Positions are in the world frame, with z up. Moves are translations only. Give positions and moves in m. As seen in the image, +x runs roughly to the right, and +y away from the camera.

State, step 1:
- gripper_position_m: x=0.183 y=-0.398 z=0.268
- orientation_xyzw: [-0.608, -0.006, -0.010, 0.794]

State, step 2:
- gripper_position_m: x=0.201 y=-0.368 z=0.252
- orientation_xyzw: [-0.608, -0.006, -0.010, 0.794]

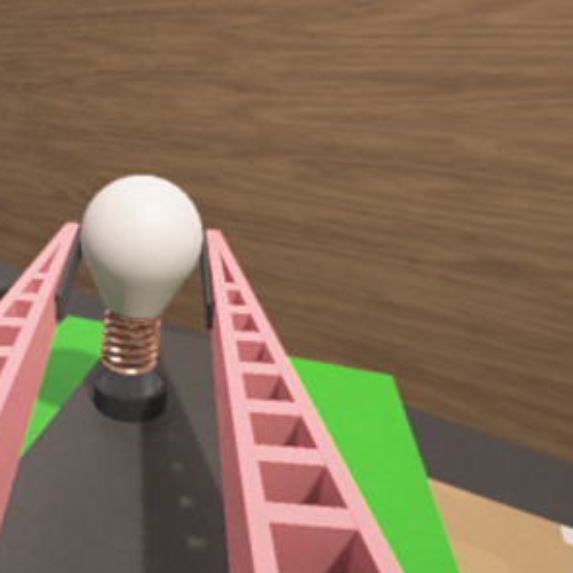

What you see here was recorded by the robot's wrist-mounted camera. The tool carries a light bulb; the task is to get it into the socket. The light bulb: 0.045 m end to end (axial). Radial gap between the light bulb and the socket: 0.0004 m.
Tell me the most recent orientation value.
[-0.608, -0.006, -0.010, 0.794]

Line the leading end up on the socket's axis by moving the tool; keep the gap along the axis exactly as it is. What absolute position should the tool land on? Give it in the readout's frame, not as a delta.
x=0.202 y=-0.368 z=0.252

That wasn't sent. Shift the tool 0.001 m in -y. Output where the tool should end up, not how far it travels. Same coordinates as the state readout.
x=0.201 y=-0.369 z=0.252
